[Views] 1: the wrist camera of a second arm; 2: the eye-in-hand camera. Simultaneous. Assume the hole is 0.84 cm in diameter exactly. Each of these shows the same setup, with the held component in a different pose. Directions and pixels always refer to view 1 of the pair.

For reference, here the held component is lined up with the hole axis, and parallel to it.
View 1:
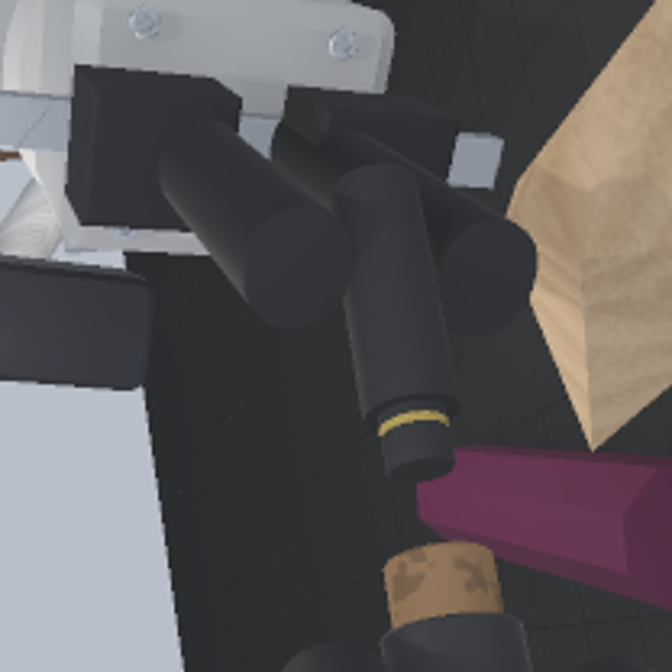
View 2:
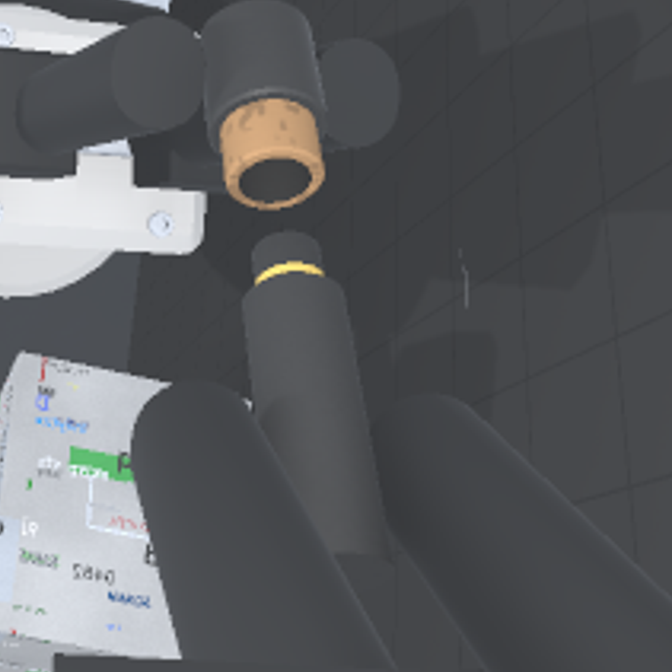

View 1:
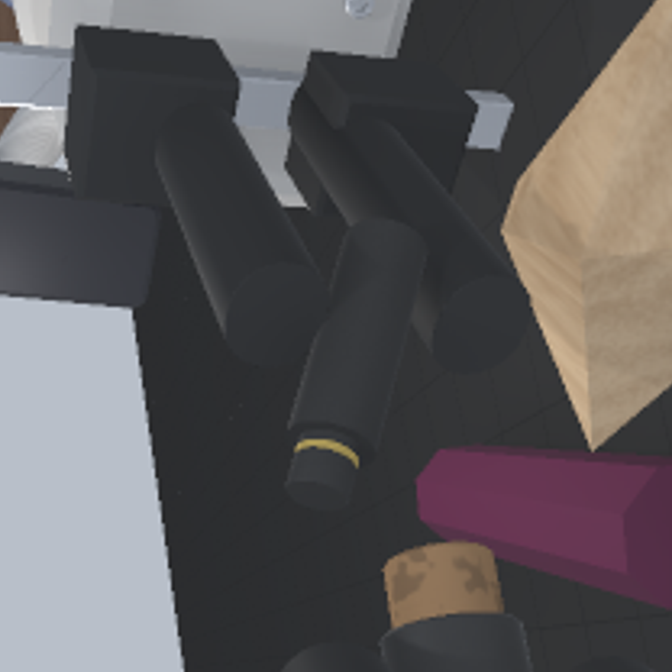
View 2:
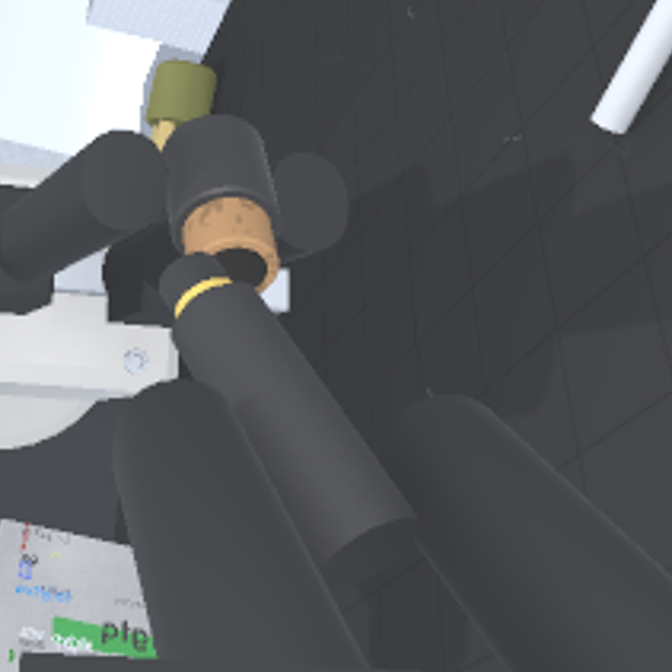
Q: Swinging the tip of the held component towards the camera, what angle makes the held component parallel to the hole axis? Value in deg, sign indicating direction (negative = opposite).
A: -8
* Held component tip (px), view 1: [316, 496]

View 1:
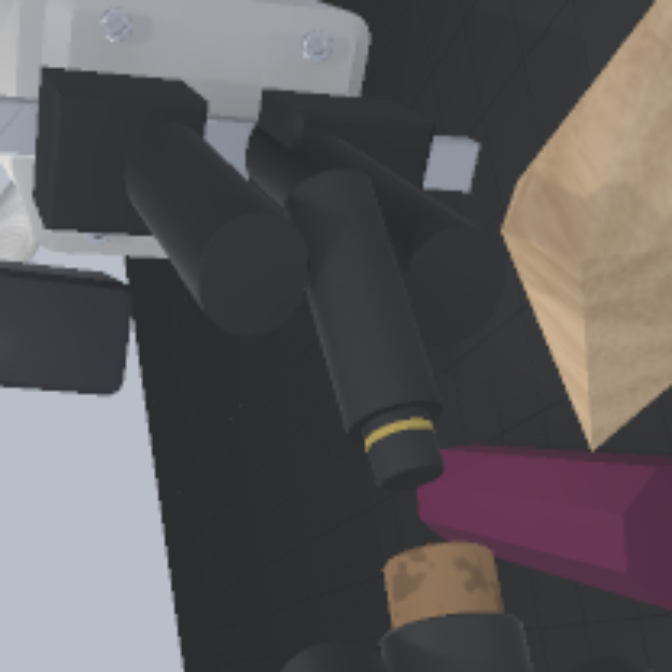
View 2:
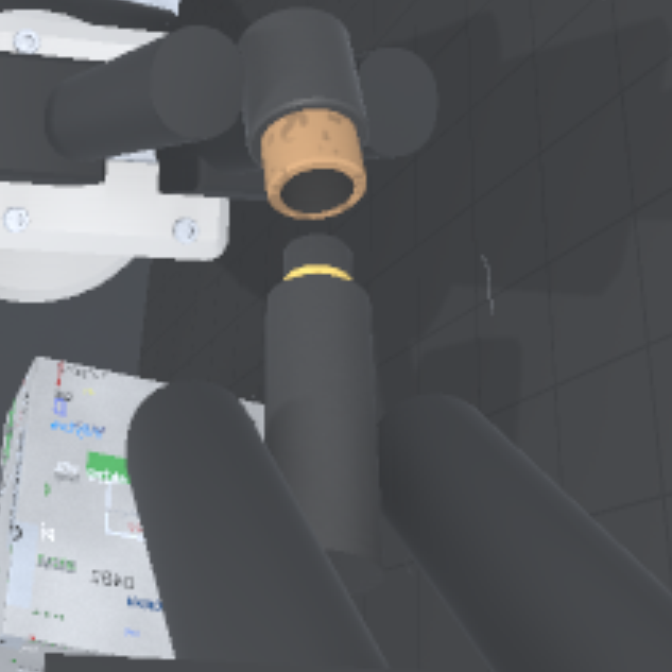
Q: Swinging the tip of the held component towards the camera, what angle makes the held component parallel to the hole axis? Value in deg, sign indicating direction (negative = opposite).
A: 3
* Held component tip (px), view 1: [411, 479]

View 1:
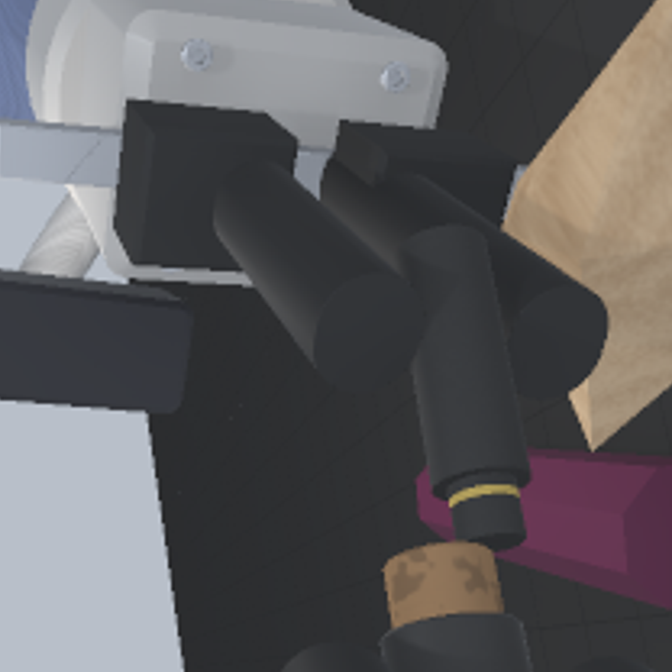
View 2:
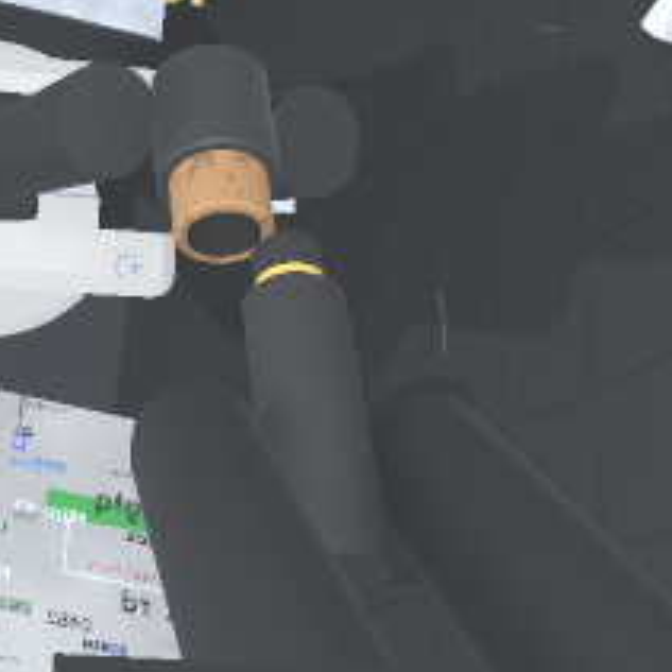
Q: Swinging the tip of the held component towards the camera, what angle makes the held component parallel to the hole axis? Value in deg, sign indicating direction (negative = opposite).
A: 1
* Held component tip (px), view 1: [492, 543]

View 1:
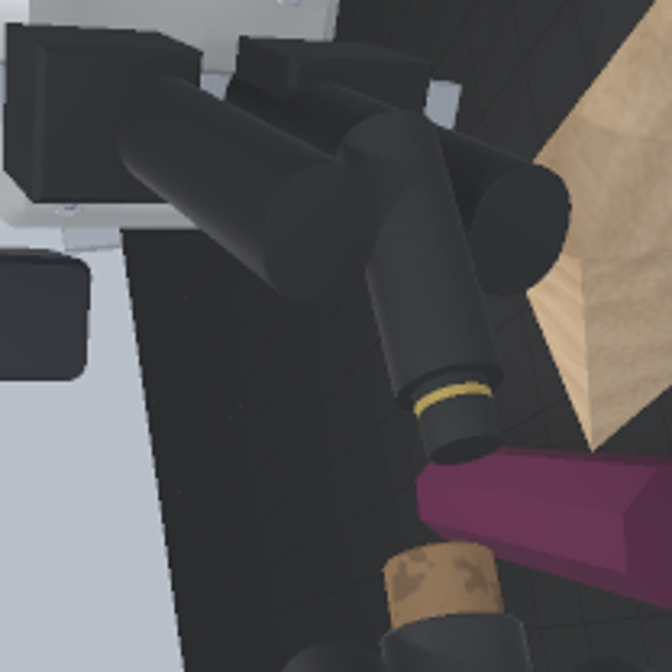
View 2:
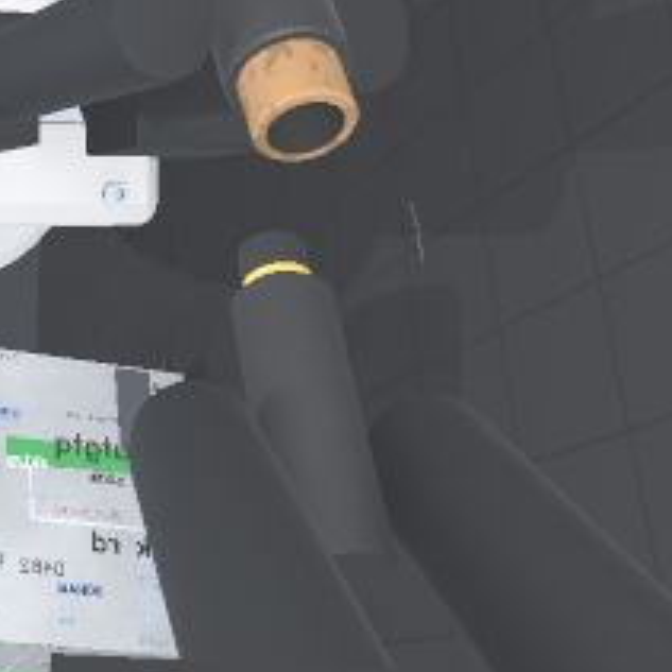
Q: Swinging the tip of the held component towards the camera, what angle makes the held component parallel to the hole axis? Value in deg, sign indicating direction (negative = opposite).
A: 2
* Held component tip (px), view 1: [465, 450]

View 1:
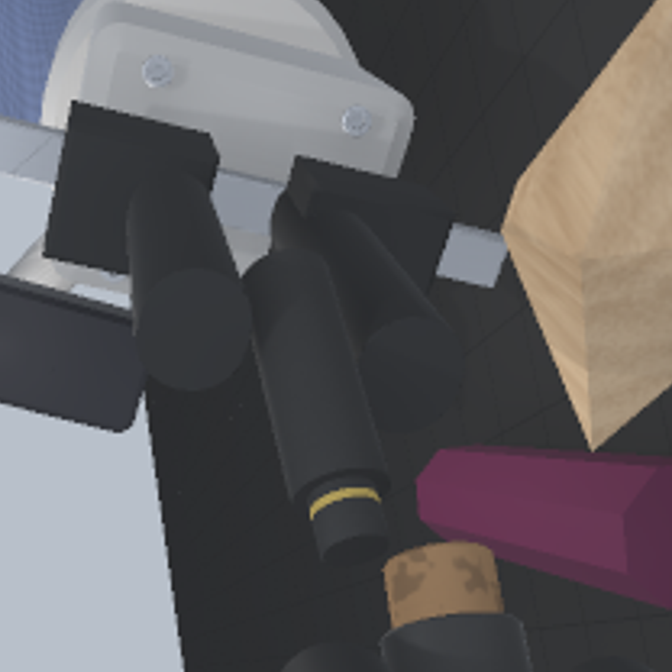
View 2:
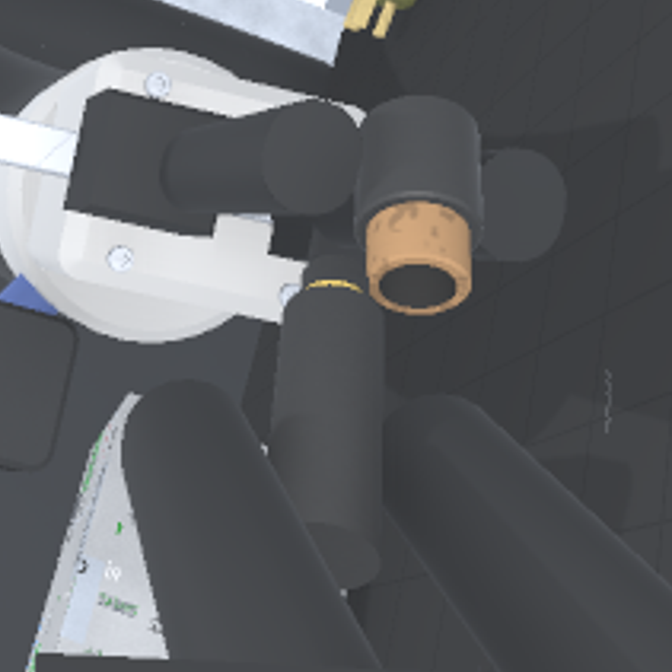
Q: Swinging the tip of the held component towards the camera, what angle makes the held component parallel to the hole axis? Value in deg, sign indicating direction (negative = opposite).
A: -7
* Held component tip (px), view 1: [356, 551]
